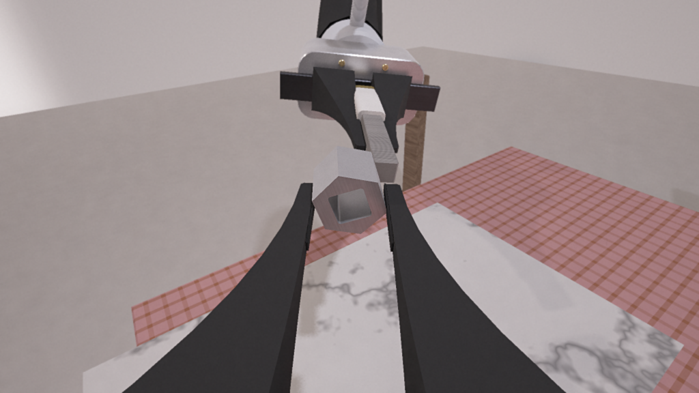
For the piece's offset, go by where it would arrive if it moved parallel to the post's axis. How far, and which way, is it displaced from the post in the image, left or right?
16.6 mm left

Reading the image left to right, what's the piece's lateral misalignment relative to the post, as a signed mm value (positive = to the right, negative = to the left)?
-16.6 mm

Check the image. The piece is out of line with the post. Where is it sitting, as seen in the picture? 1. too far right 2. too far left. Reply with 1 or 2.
2

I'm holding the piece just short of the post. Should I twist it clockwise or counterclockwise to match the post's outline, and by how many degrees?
Clockwise, 23.2 degrees.

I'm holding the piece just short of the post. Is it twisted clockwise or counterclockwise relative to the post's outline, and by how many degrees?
Counterclockwise, 23.2 degrees.

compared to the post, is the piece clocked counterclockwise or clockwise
counterclockwise

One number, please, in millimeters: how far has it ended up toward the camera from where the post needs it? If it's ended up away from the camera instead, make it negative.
+18.7 mm
